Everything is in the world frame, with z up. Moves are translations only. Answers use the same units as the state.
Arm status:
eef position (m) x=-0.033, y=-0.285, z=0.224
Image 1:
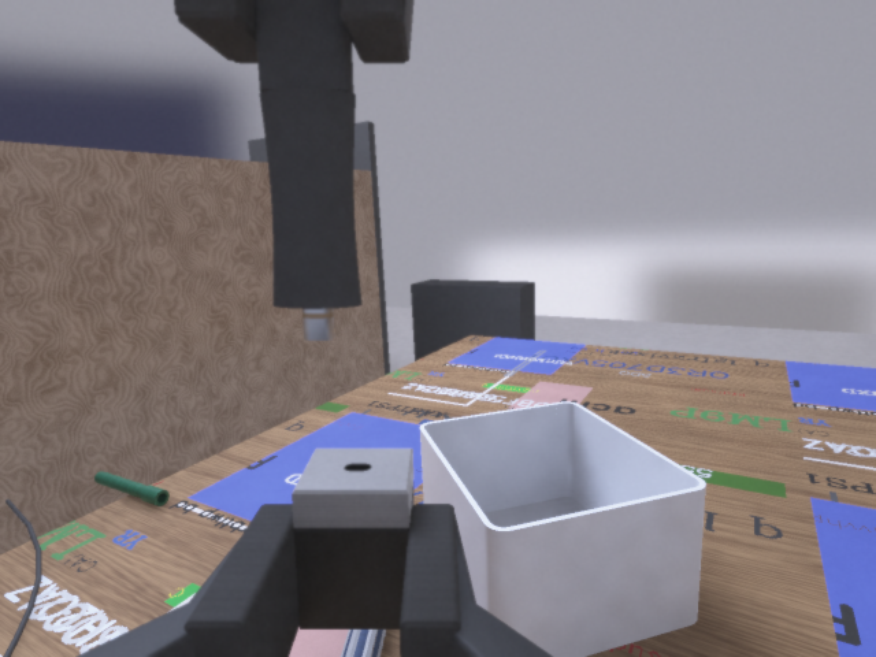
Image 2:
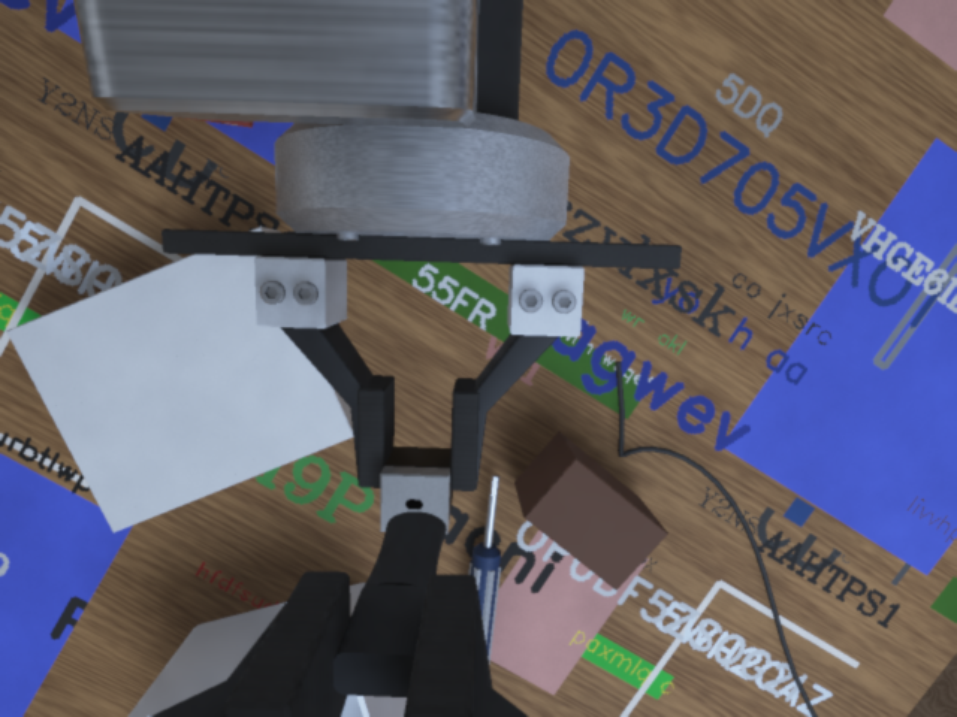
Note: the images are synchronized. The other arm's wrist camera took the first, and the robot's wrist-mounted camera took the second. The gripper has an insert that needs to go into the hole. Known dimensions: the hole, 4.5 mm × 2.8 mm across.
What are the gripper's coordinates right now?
x=-0.033, y=-0.285, z=0.224
